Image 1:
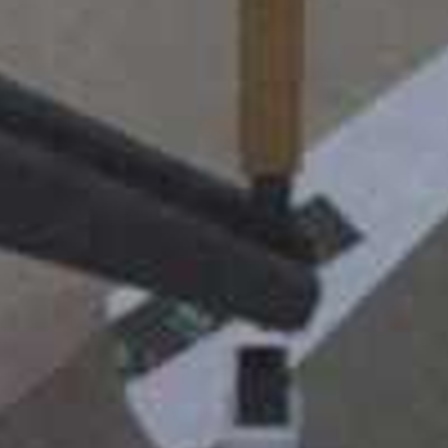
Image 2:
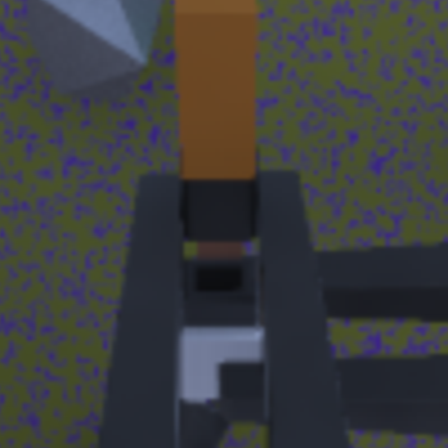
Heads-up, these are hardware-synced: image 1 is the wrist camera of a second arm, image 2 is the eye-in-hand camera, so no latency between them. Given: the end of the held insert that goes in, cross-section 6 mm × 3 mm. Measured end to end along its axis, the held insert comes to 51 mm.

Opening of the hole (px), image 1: (261, 360)
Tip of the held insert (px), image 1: (270, 321)
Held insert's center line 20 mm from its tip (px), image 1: (270, 169)
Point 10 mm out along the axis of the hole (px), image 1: (261, 287)
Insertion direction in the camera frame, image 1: [0.00, 0.96, 0.30]
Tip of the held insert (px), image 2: (220, 246)
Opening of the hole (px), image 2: (219, 277)
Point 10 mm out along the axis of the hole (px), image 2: (219, 235)
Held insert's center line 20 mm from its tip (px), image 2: (218, 156)
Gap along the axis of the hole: 5 mm
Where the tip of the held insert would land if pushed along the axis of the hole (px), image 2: (220, 269)
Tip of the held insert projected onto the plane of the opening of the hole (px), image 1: (270, 361)
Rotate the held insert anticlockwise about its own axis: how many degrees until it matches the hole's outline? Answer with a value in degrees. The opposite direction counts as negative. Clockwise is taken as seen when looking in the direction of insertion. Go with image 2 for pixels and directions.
0.0
